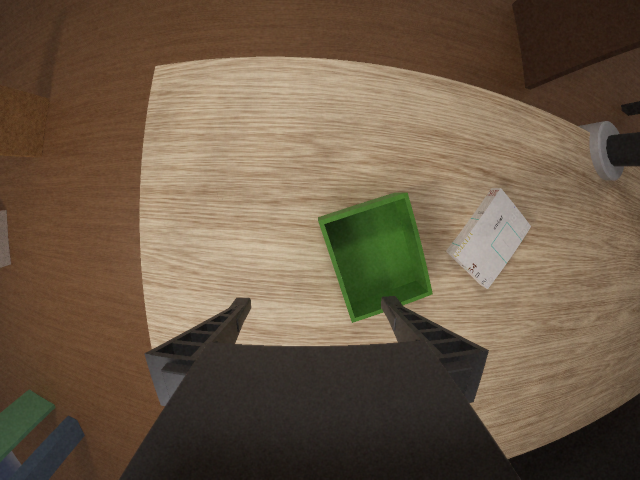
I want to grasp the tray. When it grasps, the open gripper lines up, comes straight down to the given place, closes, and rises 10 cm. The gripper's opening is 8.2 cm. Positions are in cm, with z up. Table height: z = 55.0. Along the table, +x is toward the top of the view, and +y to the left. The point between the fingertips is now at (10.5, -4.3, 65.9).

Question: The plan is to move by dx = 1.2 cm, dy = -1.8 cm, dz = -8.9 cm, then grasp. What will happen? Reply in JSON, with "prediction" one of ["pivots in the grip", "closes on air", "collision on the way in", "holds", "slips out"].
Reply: {"prediction": "holds"}

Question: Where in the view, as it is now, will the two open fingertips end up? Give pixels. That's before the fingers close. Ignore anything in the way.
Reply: (290, 255) and (379, 254)
